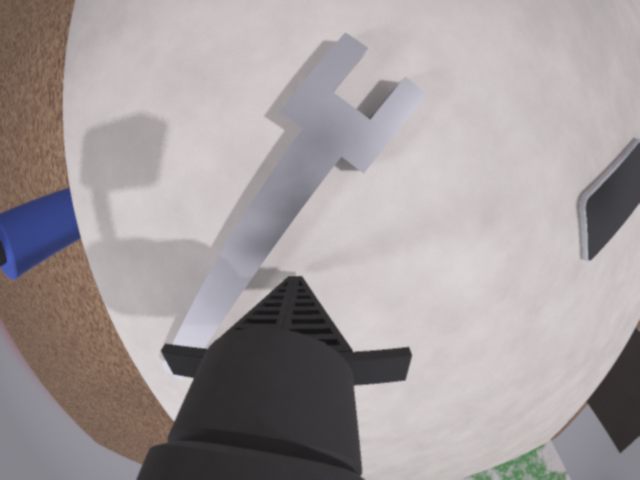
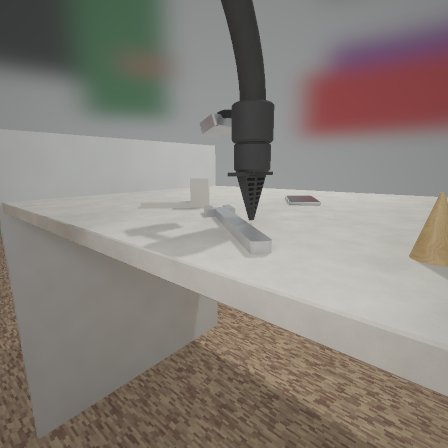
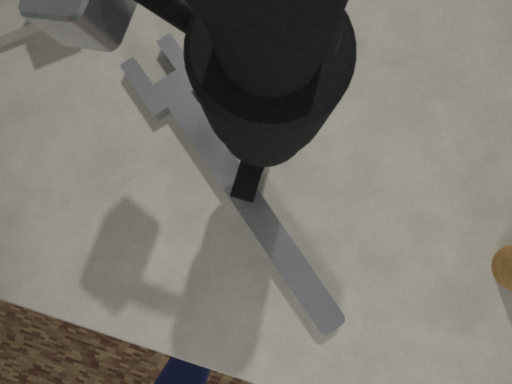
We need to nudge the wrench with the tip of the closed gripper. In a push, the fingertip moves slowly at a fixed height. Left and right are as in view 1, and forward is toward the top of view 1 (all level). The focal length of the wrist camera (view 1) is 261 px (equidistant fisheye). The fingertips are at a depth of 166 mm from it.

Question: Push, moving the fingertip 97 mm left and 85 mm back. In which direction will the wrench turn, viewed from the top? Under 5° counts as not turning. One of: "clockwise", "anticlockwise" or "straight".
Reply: straight

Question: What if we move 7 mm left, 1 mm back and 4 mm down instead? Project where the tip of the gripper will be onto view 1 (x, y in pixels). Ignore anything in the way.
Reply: [285, 277]

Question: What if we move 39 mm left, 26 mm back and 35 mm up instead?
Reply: [229, 342]

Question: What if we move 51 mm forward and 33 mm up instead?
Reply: [284, 216]

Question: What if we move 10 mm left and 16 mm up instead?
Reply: [277, 291]

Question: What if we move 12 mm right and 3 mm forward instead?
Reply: [313, 274]

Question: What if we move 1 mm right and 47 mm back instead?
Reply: [300, 333]
